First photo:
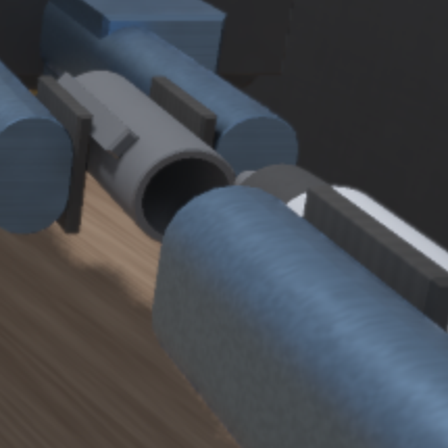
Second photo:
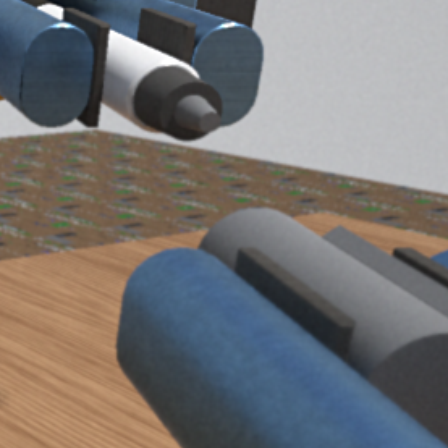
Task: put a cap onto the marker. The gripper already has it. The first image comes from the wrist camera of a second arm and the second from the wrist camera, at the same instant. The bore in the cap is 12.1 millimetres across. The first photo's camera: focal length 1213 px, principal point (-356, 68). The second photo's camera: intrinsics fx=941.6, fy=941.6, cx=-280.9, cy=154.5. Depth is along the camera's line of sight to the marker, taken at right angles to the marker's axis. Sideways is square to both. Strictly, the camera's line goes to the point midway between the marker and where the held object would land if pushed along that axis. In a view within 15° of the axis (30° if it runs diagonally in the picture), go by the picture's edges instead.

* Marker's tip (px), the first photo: (248, 183)
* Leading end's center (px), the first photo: (186, 198)
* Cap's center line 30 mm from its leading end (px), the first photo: (105, 123)
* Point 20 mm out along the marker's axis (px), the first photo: (175, 124)
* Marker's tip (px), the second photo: (210, 122)
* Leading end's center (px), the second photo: (248, 258)
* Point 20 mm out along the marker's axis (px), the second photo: (283, 162)
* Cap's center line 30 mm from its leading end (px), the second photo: (401, 374)
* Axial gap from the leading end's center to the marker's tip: 23.8 mm
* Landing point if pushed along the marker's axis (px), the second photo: (168, 197)
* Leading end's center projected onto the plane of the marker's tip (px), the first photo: (272, 279)
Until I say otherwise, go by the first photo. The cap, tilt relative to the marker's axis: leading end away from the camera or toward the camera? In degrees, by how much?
0°
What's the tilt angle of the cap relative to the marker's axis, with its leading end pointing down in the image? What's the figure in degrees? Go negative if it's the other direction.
0
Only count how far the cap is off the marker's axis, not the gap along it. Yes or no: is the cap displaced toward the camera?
No
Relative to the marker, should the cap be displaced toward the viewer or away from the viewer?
Toward the viewer
